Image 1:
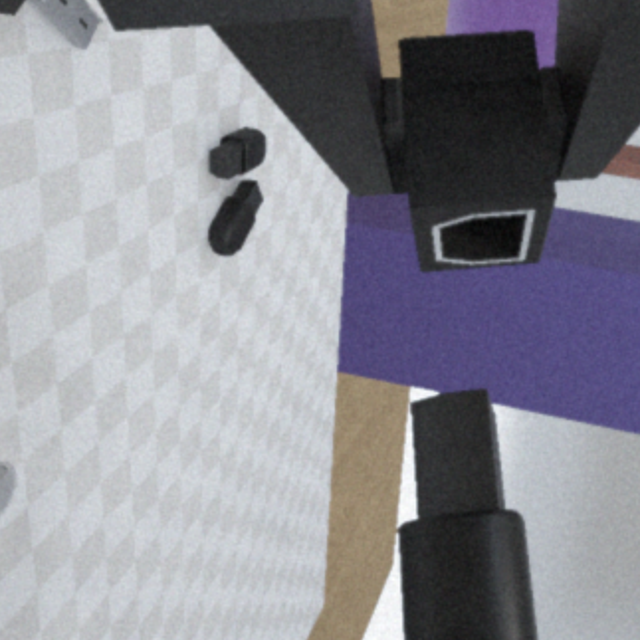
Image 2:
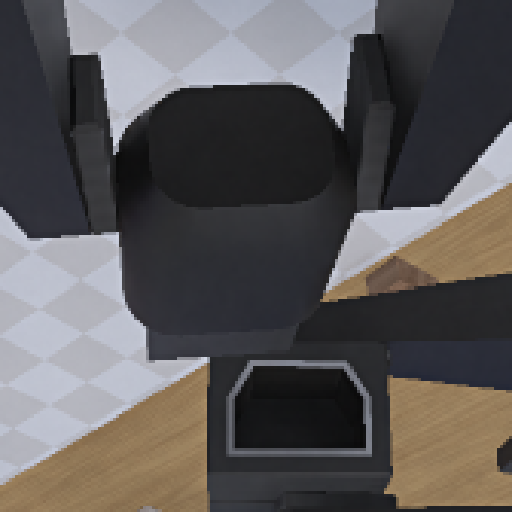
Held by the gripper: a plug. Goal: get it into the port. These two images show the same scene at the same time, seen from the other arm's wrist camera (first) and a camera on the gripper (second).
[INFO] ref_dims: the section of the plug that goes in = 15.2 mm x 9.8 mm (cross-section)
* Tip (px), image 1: (454, 405)
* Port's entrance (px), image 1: (482, 240)
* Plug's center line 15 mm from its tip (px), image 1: (464, 527)
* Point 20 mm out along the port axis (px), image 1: (497, 399)
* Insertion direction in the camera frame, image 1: [-0.09, -0.93, 0.35]
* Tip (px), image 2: (214, 314)
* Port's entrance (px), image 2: (299, 407)
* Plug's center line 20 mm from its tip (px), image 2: (226, 241)
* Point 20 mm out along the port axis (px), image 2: (309, 355)
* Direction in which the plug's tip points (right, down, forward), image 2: [-0.09, 0.35, 0.93]
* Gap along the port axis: 19 mm
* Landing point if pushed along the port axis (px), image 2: (216, 366)
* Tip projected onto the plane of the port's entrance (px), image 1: (443, 269)
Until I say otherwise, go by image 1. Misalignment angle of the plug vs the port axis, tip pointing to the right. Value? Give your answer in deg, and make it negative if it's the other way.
0
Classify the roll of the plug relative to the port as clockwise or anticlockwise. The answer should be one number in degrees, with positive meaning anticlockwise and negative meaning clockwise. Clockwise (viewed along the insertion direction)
6
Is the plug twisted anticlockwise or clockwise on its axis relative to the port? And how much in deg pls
6 deg anticlockwise
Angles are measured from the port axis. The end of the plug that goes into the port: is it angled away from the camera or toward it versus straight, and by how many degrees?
Away from the camera, 4°
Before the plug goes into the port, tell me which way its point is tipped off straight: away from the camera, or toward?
Away
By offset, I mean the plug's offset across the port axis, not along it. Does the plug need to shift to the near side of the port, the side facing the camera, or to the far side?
near
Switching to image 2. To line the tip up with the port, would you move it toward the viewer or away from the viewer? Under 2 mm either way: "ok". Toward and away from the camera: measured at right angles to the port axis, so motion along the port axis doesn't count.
Toward
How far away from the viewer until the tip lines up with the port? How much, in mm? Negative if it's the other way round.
-4
